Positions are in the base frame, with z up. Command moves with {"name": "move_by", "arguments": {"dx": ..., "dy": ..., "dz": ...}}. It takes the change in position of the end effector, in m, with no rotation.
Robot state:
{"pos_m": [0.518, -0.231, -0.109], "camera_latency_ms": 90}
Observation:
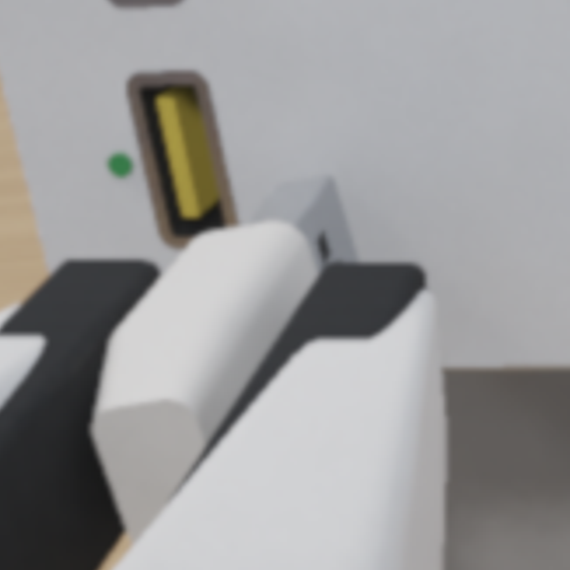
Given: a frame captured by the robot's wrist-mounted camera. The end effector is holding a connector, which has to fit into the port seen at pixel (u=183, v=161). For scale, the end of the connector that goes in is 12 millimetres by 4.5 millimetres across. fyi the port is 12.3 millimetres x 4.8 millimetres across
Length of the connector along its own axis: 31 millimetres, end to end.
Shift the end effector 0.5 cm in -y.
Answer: {"name": "move_by", "arguments": {"dx": 0.000, "dy": -0.005, "dz": 0.000}}
